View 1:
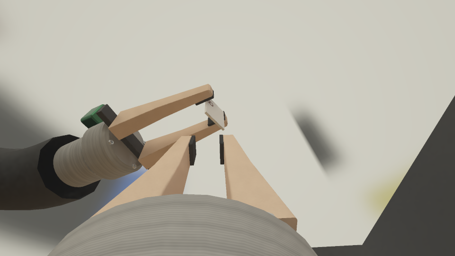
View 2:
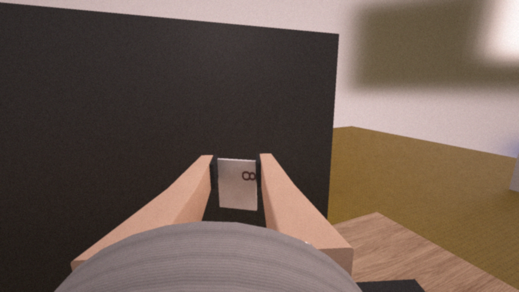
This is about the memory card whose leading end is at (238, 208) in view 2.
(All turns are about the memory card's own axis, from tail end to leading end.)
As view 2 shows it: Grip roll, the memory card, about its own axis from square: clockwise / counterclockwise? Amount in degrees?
clockwise, 16°
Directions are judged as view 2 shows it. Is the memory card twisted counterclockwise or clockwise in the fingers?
clockwise
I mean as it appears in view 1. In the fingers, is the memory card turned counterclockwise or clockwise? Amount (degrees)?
counterclockwise, 16°
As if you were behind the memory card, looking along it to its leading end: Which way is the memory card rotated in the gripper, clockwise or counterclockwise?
clockwise
